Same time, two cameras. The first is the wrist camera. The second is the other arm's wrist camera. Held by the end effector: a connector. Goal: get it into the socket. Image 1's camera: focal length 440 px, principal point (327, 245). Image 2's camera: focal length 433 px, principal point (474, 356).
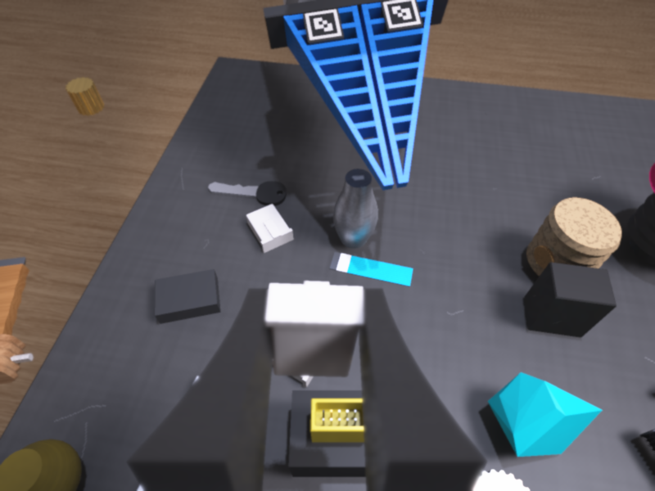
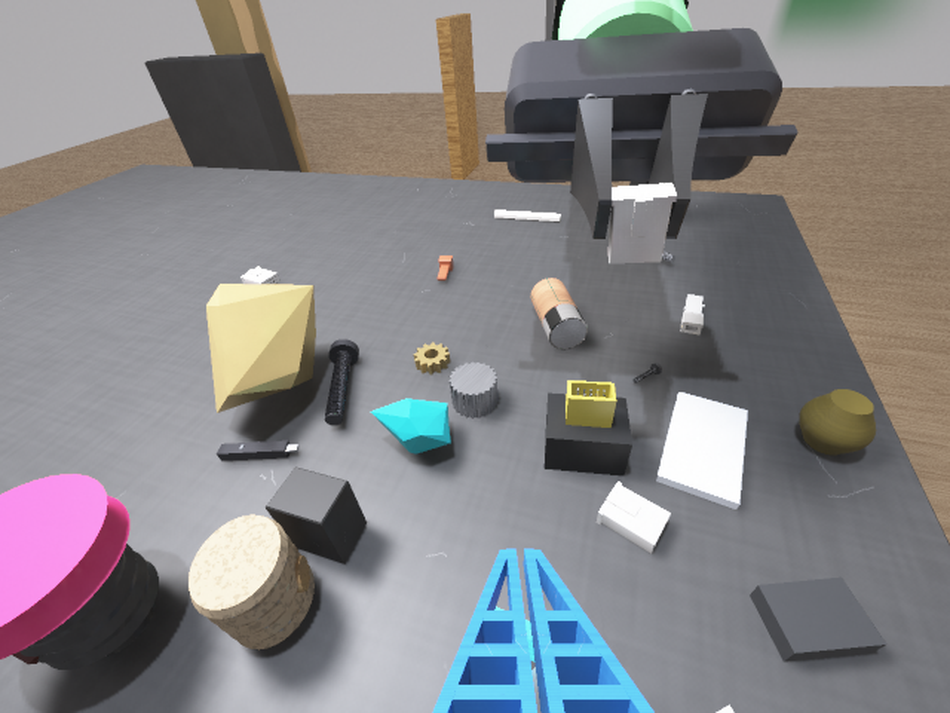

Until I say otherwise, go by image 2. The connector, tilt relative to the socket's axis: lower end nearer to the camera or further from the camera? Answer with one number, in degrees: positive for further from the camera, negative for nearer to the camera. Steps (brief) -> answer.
Lower end at (633, 256)
20 mm back along its center line: (640, 205)
If it were straight, that would be at (643, 203)
The difference has a component of 2.5 px nearer to the camera
At about 1.16 px/mm, that's 2.5 / 1.16 = 2.2 mm
Its tail end leans asin(2.2 / 20) = 6° that way, so its lower end points further from the camera
Answer: +6
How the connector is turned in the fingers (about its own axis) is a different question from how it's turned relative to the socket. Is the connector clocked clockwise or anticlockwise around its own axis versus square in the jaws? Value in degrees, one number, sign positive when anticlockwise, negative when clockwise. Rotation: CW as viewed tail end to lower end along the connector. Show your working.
Across its lower end, its midline runs from (608, 257) to (659, 255)
Square in the fingers, that would run from (608, 257) to (659, 255)
So it's rolled about 0°
Answer: 0
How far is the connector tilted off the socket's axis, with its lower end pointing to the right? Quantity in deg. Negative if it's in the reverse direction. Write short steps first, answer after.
Lower end at (633, 256)
20 mm back along its center line: (640, 205)
If it were straight, that would be at (643, 203)
The difference has a component of 2.9 px to the left
At about 3.15 px/mm, that's 2.9 / 3.15 = 0.9 mm
Its tail end leans asin(0.9 / 20) = 3° that way, so its lower end points to the right
Answer: +3
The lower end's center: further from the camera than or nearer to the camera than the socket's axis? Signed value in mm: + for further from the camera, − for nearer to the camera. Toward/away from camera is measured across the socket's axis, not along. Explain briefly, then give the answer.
Image 2: lower end at (633, 256), socket at (591, 389)
Image 1: lower end at (311, 360), socket at (339, 414)
Let g be the gap along the axis, d the offset away from image 2's camera, and s the offset to the right in image 2
s ≈ 7.5 mm
In image 2 it looks 50.7 mm out along the axis: 0.71 g + 0.7 d - 0.02 s = 50.7
In image 1 it looks 11.6 mm out along the axis: 0.26 g - 0.96 d + 0.07 s = 11.6
Solving: g = 65.5 mm, d = 6.2 mm
Answer: +6.2
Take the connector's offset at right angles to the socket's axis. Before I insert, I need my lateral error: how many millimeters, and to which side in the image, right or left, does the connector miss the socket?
7.5 mm, right
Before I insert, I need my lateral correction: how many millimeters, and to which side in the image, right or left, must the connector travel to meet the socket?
7.5 mm, left
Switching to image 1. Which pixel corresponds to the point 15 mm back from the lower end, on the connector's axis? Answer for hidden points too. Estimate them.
(314, 328)
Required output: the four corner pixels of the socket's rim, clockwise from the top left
(315, 402), (363, 402), (364, 426), (314, 426)
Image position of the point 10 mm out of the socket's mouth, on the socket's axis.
(340, 406)
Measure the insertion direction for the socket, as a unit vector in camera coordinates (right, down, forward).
[0.00, 0.59, 0.81]
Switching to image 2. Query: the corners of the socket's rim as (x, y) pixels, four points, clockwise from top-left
(571, 382), (611, 384), (613, 398), (571, 395)
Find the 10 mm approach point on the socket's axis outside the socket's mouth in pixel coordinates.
(594, 374)
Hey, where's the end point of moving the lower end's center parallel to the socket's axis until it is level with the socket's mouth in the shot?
(609, 384)
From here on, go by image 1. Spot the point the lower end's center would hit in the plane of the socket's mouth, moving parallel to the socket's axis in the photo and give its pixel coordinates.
(316, 427)
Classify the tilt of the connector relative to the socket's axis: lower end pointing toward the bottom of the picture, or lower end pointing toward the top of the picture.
down
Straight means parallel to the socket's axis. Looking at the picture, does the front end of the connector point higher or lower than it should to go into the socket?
lower
